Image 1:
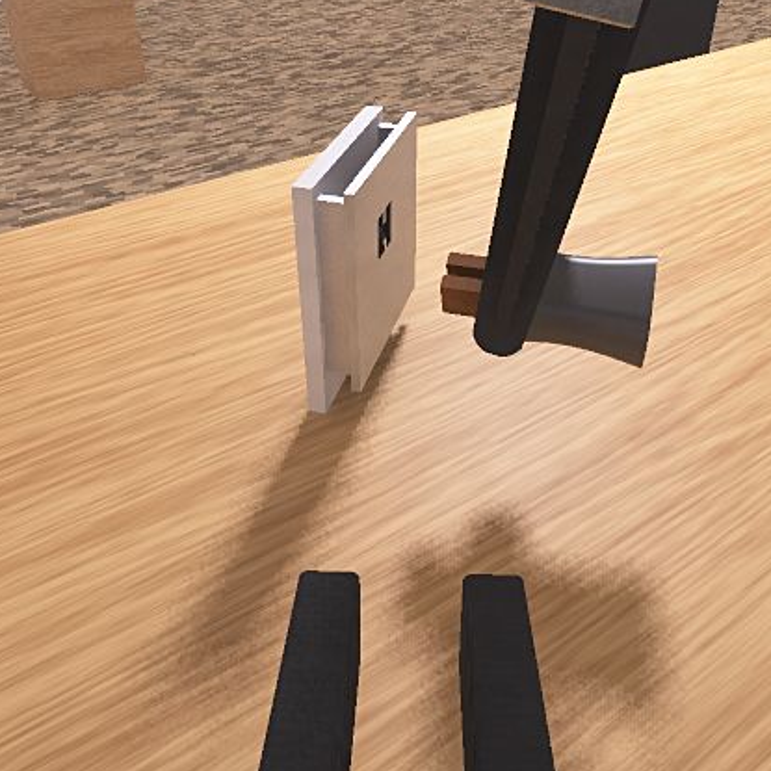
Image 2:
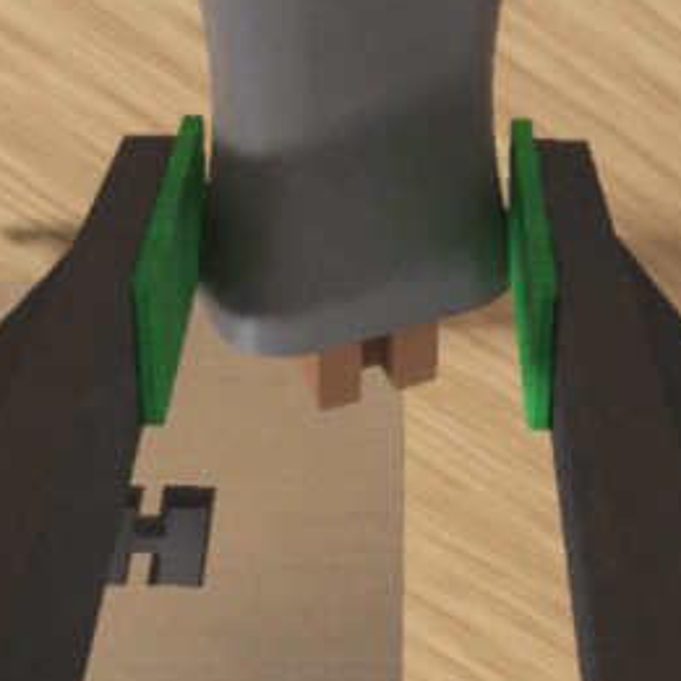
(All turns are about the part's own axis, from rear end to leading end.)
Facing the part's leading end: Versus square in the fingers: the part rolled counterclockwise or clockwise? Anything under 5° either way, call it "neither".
Clockwise
